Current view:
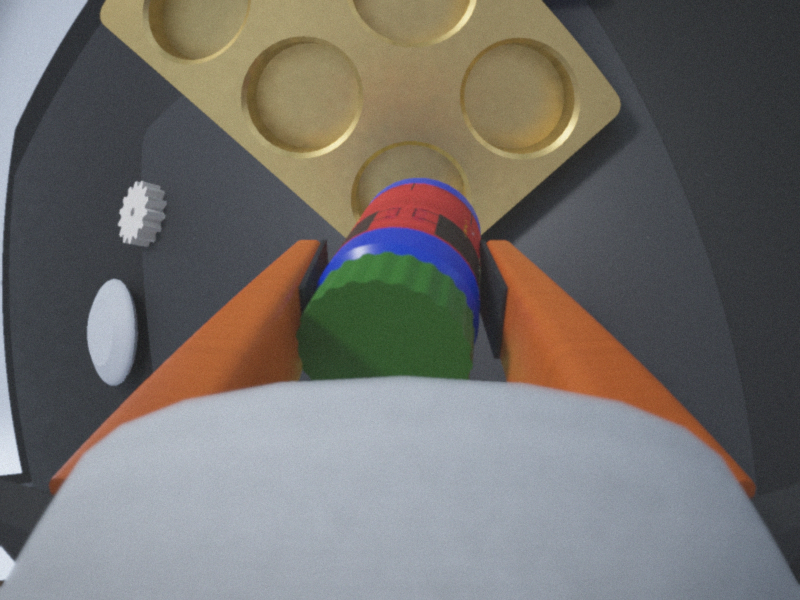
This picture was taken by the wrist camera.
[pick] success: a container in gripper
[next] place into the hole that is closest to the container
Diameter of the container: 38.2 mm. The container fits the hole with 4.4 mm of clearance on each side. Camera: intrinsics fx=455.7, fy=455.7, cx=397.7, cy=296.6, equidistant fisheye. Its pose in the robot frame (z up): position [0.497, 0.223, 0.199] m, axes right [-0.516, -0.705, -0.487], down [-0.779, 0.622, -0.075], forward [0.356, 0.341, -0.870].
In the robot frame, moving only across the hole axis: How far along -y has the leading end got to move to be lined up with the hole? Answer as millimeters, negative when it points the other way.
-3.7
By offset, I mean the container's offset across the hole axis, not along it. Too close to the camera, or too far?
Too close.
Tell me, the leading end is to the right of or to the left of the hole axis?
Right
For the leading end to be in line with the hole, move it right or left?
Left
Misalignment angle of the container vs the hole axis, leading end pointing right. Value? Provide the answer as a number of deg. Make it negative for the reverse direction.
+9
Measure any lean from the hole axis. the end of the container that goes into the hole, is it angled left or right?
right
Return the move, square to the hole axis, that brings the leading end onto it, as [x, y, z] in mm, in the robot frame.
[0.0, 3.7, 0.0]
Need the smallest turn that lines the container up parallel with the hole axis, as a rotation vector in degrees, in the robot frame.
[6, -4, 6]
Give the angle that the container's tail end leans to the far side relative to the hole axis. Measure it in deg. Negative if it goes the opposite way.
+2
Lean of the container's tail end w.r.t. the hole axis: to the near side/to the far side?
Far side
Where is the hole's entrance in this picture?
(411, 200)
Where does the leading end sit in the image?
(421, 233)
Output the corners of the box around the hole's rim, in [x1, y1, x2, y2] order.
[355, 146, 466, 251]
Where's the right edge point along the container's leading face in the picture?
(474, 232)
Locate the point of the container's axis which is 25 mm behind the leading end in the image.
(410, 267)
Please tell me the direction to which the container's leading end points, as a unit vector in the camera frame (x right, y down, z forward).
[0.17, -0.50, 0.85]
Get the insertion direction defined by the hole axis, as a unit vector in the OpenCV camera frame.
[0.01, -0.47, 0.88]
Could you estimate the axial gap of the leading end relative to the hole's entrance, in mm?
46.9
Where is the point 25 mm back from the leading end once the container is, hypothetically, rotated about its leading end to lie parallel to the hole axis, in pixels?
(425, 264)
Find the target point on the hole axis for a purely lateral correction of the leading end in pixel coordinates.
(413, 240)
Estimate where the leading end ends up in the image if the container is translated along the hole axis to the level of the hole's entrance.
(417, 194)
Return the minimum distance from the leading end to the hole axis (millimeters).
3.7
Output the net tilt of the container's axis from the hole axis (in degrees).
9
